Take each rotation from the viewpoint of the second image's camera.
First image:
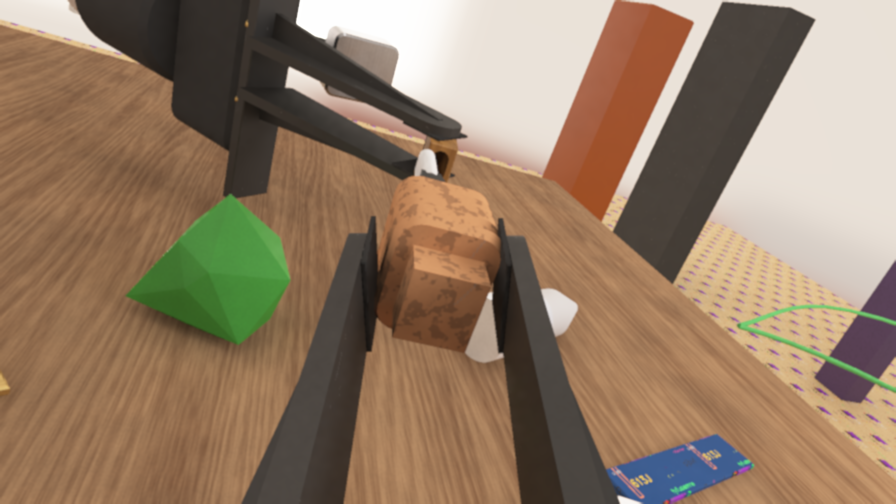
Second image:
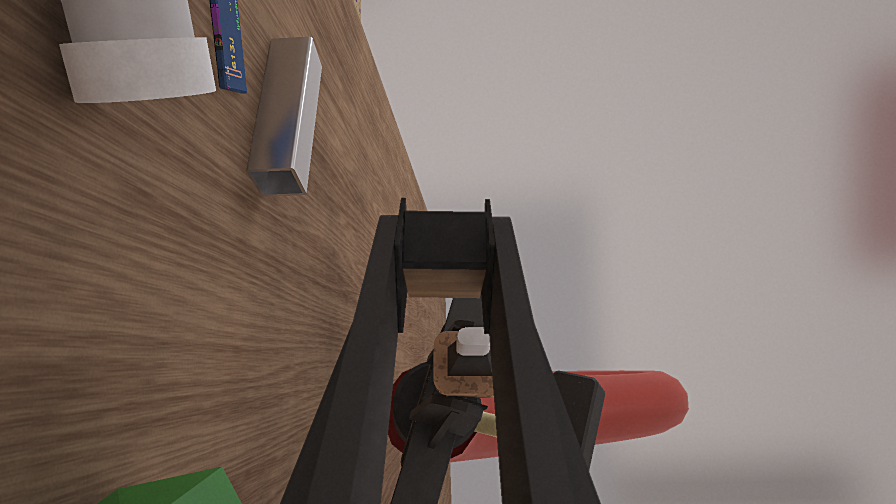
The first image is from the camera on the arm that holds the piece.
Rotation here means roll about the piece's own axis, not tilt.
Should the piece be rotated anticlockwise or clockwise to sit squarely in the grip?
Clockwise
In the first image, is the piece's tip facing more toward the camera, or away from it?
Away
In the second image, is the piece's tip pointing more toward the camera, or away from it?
Toward
